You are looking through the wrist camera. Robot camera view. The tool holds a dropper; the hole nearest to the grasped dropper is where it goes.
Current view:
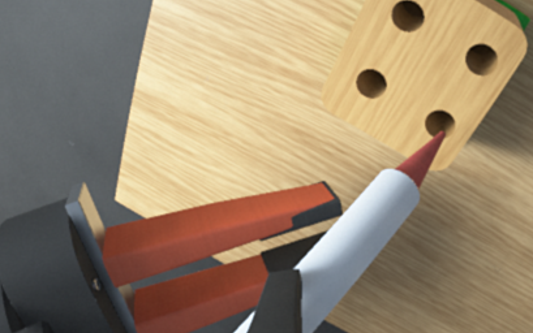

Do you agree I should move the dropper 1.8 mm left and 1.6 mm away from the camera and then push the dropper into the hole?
No. Swing the dropper's rear end 19 degrees right and 18 degrees toward the camera, pivoting on its tip. Then make that move, and slide it straight in.
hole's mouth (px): (440, 124)
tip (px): (443, 133)
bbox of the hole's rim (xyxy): [424, 109, 455, 139]
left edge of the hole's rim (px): (424, 121)
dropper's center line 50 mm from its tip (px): (369, 223)
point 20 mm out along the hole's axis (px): (435, 146)
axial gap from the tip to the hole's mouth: 11.7 mm
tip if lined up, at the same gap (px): (437, 136)
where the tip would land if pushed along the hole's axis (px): (445, 121)
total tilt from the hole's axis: 26 degrees
